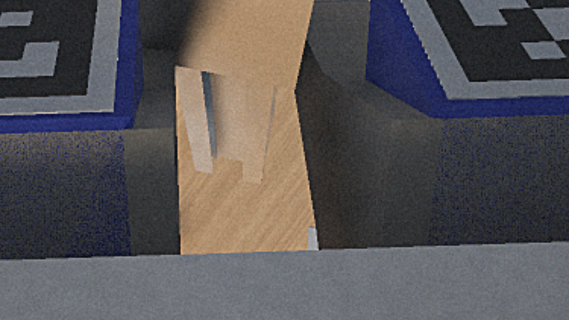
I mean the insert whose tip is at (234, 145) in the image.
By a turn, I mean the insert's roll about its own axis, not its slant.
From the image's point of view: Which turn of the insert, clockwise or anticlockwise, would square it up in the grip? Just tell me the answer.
anticlockwise
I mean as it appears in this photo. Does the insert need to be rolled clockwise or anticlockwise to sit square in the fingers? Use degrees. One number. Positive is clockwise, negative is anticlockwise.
-14
